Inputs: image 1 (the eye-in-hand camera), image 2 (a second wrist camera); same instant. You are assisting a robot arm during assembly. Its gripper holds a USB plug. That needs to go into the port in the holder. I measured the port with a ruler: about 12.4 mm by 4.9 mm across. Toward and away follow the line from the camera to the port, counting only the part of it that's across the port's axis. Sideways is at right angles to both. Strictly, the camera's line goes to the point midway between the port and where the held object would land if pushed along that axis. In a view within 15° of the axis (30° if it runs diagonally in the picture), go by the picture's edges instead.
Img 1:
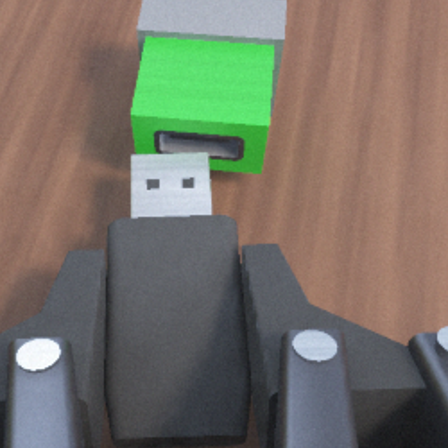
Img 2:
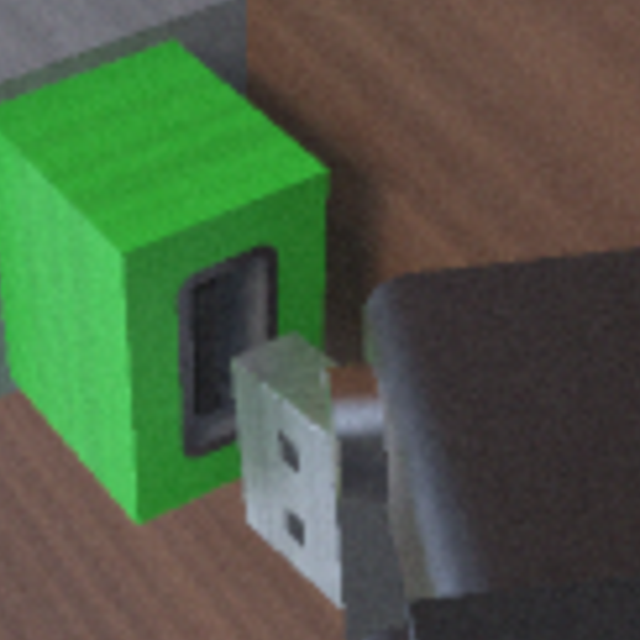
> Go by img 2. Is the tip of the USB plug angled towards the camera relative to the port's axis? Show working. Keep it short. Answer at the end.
If it were straight, the USB plug would be seen about 53° from end-on
It's seen about 46° from end-on
Its tail end leans 53 - 46 = 7° towards the camera, so its tip points away from the camera
=> no
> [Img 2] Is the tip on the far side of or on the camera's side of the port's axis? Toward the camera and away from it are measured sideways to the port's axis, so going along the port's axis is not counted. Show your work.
Img 2: tip at (269, 428), port at (229, 354)
Img 1: tip at (169, 160), port at (198, 145)
Let g be the gap along the axis, d the offset away from img 2's camera, and s the offset to the right in img 2
s ≈ -1.3 mm
In img 2 it looks 4.7 mm out along the axis: 0.78 g + 0.63 d = 4.7
In img 1 it looks -4.3 mm across the axis (right is positive): -0.82 d + 0.57 s = -4.3
Solving: g = 2.5 mm, d = 4.3 mm
=> far side
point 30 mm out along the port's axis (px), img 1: (175, 327)
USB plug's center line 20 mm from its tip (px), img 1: (173, 277)
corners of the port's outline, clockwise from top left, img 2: (190, 286), (264, 255), (264, 416), (195, 448)
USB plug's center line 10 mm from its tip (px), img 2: (371, 512)
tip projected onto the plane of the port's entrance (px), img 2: (245, 403)
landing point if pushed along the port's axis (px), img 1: (171, 147)
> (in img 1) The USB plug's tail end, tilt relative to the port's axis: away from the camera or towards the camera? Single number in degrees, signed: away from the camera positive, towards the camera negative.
-1
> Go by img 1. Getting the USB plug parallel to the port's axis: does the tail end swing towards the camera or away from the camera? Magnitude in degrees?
1° away
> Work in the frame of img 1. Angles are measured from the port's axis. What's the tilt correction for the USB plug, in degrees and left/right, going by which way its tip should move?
9° right
